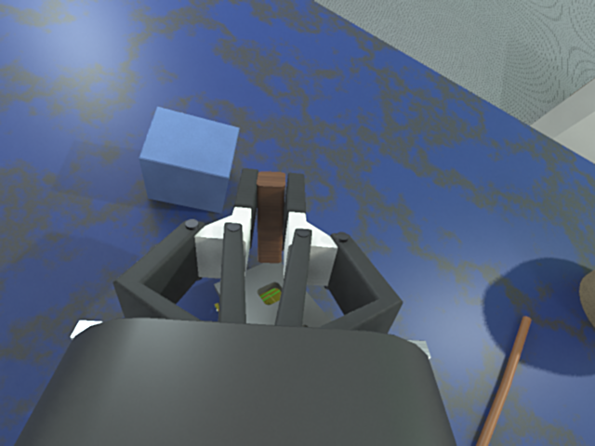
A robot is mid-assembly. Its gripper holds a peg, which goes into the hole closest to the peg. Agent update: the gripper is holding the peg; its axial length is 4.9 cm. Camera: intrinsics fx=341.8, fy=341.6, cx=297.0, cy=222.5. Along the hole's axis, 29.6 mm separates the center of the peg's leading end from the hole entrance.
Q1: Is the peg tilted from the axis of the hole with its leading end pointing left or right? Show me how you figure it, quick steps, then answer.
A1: Leading end at [270, 254]
30 mm back along its center line: [270, 211]
If it were straight, that would be at [266, 209]
The difference has a component of 4.4 px right
At about 2.03 px/mm, that's 4.4 / 2.03 = 2.2 mm
Its rear end leans asin(2.2 / 30) = 4° that way, so its leading end points left
So: Left
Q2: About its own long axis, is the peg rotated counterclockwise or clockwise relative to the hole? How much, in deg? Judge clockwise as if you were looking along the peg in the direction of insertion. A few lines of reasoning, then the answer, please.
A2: Across its leading end, its midline runs from [258, 254] to [281, 255]
Matched to the hole, that would run from [259, 258] to [280, 250]
So it's rolled about 32° clockwise
So: Clockwise, 32°
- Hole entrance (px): [271, 293]
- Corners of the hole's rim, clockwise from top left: [255, 290], [276, 280], [288, 296], [266, 306]
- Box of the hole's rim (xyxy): [255, 280, 288, 306]
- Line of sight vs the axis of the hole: 41°
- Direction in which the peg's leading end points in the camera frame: [-0.06, 0.78, 0.63]
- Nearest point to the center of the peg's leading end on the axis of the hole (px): [268, 256]
